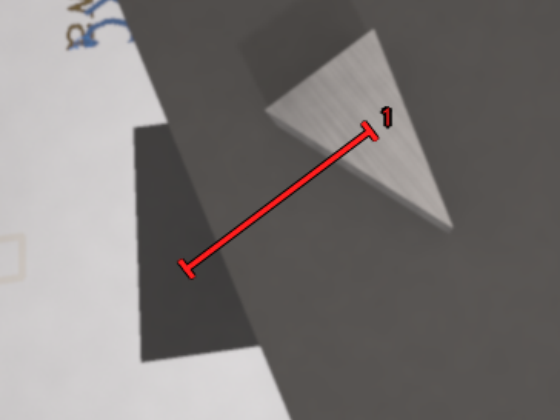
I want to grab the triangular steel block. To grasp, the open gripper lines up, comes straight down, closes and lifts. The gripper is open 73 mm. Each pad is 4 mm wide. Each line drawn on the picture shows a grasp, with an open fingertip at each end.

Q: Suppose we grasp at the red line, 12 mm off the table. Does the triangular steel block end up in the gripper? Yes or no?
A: No
